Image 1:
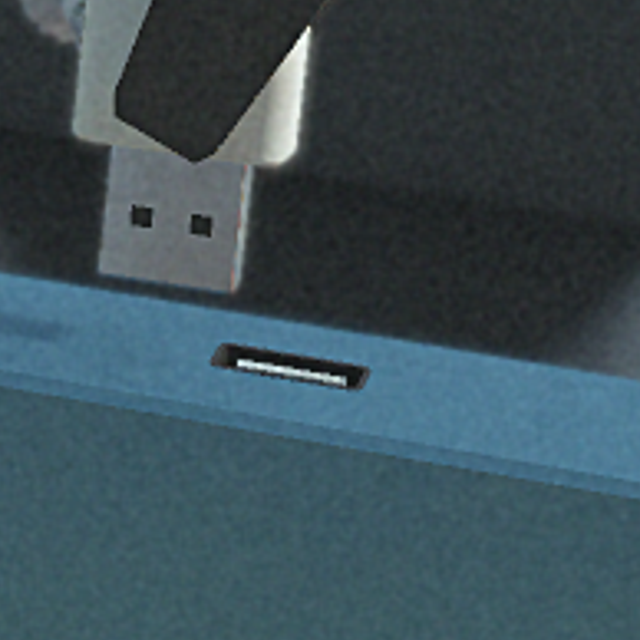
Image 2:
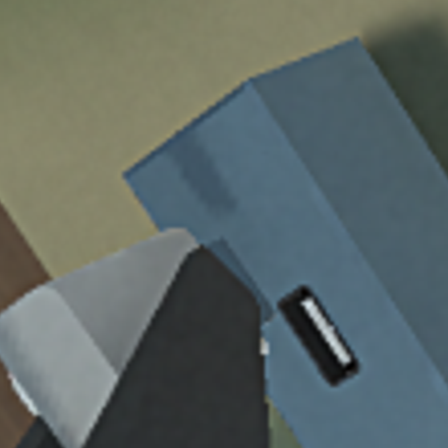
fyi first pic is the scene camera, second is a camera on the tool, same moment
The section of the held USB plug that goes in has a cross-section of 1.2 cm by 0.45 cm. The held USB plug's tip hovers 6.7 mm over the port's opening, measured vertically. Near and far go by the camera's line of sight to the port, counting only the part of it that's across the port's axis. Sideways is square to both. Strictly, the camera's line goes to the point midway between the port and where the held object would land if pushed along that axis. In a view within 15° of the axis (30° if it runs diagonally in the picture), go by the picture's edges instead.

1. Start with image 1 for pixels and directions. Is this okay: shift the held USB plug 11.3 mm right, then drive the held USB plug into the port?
Not yet. Swing the held USB plug's tail end 9 degrees to the near side, pivoting on its leading end. Then make that move, and guide it straight in.
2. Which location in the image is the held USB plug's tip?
(168, 280)
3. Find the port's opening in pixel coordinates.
(290, 366)
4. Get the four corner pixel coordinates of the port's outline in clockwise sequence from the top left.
(226, 344), (365, 368), (355, 389), (214, 364)
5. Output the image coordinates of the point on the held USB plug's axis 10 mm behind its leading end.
(181, 168)
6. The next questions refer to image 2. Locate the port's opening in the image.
(318, 336)
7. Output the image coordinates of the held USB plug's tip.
(237, 285)
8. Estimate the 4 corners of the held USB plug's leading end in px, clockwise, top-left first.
(197, 255), (223, 236), (278, 314), (252, 333)
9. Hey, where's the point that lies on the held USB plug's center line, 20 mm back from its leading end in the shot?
(170, 323)
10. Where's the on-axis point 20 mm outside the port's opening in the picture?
(242, 392)
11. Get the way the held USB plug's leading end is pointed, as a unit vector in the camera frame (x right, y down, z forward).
[0.25, -0.26, 0.93]
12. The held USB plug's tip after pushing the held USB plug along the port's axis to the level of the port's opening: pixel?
(263, 269)
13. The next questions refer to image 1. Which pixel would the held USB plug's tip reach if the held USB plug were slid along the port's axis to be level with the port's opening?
(162, 351)
